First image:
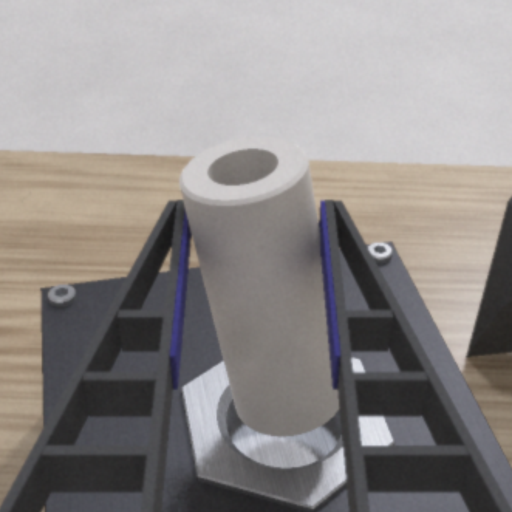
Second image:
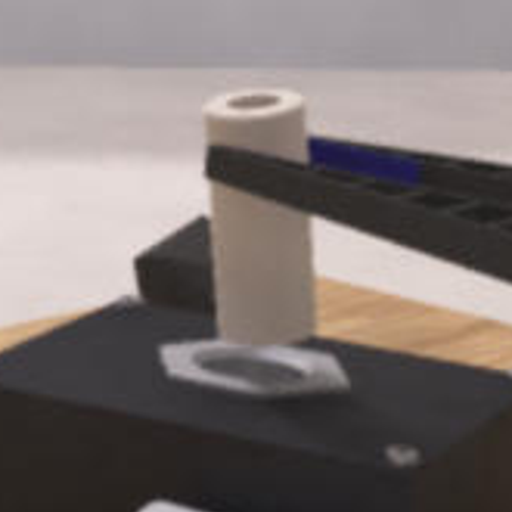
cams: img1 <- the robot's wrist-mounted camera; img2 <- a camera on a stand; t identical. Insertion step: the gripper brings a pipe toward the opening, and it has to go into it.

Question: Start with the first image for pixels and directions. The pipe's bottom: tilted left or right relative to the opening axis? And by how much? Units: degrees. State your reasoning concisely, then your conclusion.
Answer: Bottom at x=289, y=395
50 mm back along its center line: x=248, y=194
If it were straight, that would be at x=295, y=202
The difference has a component of 48.2 px left
At about 5.64 px/mm, that's 48.2 / 5.64 = 8.5 mm
Its rear end leans asin(8.5 / 50) = 10° that way, so its bottom points right
Answer: right, 10°
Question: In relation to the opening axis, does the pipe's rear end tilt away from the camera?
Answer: yes
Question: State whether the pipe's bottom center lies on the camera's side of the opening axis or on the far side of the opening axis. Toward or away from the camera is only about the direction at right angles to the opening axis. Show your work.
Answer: The first image: bottom at x=289, y=395, opening at x=284, y=413
The second image: bottom at x=267, y=330, opening at x=253, y=363
Let g be the gap along the axis, d the offset away from the first image's camera, and s the offset to the right in the first image
s ≈ 0.8 mm
In the first image it looks 3.7 mm out along the axis: 0.65 g + 0.76 d = 3.7
In the second image it looks 8.3 mm out along the axis: 0.97 g + 0.15 d + 0.21 s = 8.3
Solving: g = 8.8 mm, d = -2.7 mm
Answer: camera's side
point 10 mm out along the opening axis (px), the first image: x=285, y=381
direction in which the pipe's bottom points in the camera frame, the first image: [0.17, 0.83, 0.54]
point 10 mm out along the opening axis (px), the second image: x=257, y=323
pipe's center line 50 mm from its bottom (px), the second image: x=255, y=126
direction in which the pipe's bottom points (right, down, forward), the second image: [0.12, 0.93, 0.36]
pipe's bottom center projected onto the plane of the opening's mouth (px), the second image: x=264, y=365
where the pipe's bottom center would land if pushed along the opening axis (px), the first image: x=288, y=422
